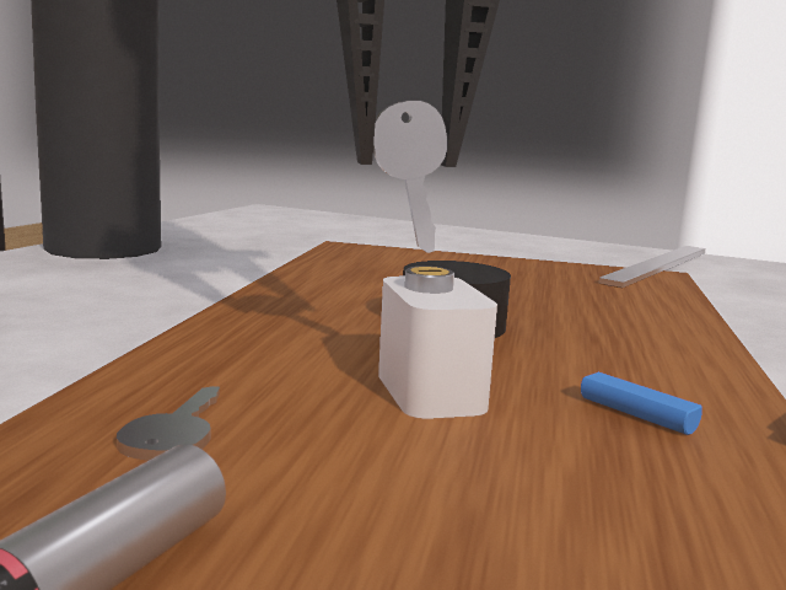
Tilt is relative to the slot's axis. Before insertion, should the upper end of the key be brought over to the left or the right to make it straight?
right
